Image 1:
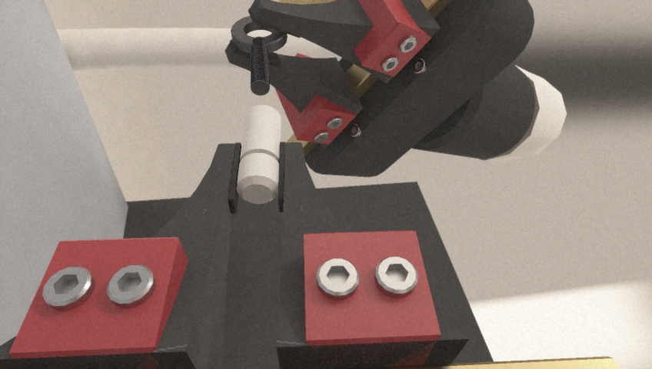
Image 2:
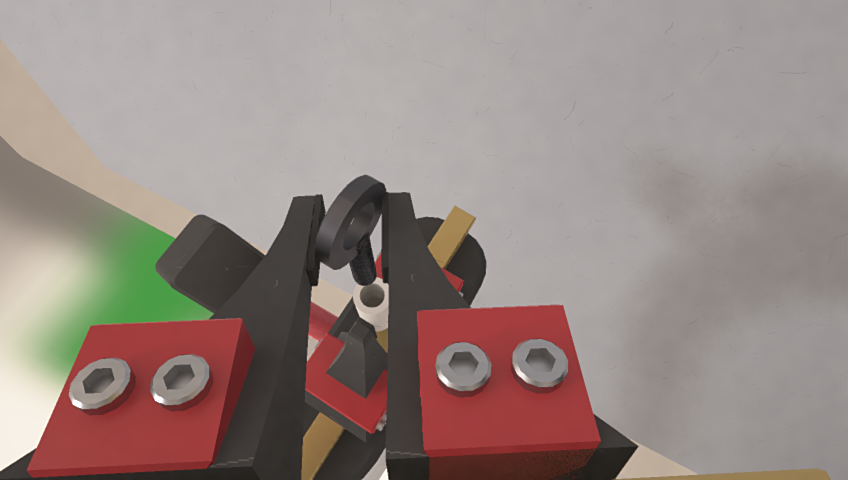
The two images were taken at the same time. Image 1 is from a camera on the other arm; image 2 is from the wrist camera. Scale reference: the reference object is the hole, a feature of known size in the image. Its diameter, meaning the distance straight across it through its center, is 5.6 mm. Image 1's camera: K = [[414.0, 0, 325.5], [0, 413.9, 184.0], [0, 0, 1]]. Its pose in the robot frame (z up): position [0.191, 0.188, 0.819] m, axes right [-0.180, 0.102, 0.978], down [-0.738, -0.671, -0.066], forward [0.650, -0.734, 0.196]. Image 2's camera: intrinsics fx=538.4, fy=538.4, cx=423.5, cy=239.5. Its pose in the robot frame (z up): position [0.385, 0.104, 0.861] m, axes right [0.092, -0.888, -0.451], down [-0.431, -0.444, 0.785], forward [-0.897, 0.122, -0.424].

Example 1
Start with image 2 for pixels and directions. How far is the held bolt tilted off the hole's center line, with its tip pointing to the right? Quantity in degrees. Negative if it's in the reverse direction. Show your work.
Tip at (365, 275)
30 mm back along its center line: (348, 209)
If it were straight, that would be at (351, 223)
The difference has a component of 4.1 px to the left
At about 6.46 px/mm, that's 4.1 / 6.46 = 0.6 mm
Its tail end leans asin(0.6 / 30) = 1° that way, so its tip points to the right
So: +1
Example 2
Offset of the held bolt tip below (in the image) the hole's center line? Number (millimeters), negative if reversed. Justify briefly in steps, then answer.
Tip at (365, 275), hole at (372, 295)
Gap along the axis ≈ 10.2 mm
Pushed straight in, it lands at (368, 287)
Its miss has a component of 8.0 px toward the top of the picture
Scale that way ≈ 4.35 px/mm
Offset = 8.0 / 4.35 = 1.8 mm
So: -1.8
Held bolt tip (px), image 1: (260, 88)
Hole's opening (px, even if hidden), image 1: (263, 119)
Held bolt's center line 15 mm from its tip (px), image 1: (259, 54)
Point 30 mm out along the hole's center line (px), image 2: (362, 255)
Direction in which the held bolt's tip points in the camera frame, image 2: [-0.01, 0.40, 0.92]
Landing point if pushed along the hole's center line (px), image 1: (258, 113)
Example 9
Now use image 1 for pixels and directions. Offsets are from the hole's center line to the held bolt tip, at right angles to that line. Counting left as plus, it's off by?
1.3 mm
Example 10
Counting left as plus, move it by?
-1.3 mm
